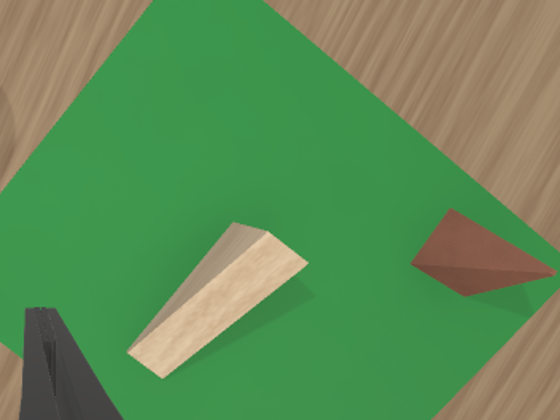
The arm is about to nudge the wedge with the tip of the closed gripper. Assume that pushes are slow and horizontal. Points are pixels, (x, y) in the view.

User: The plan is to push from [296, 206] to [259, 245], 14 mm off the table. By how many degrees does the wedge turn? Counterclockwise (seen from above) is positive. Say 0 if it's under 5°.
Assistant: 0
